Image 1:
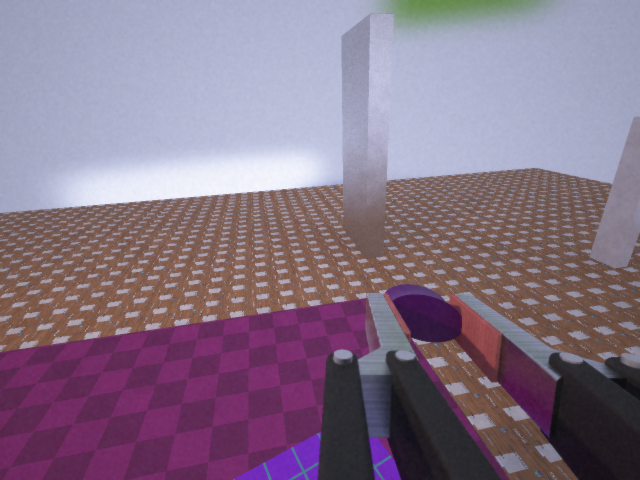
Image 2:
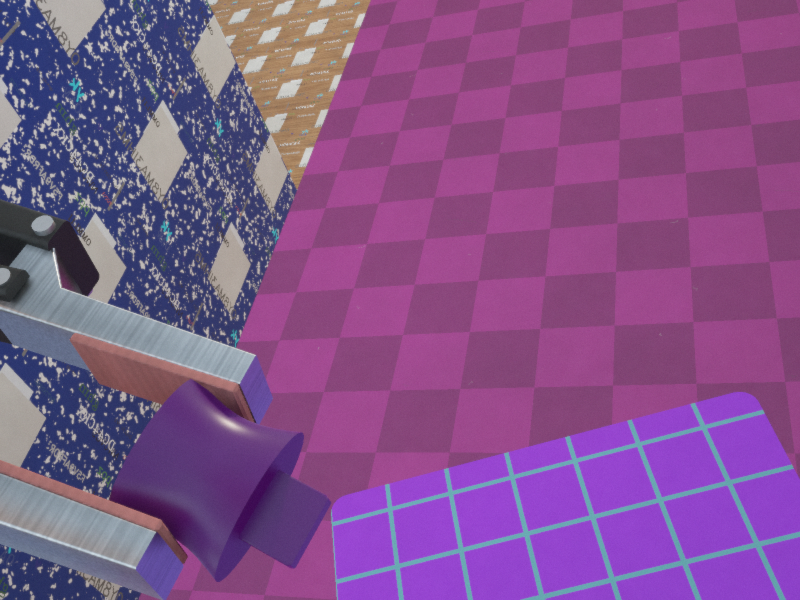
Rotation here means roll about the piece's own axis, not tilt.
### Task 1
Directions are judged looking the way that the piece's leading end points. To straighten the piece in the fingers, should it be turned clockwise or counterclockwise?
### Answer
Counterclockwise
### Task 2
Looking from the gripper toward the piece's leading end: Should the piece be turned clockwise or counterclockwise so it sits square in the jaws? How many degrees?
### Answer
Counterclockwise, 12°
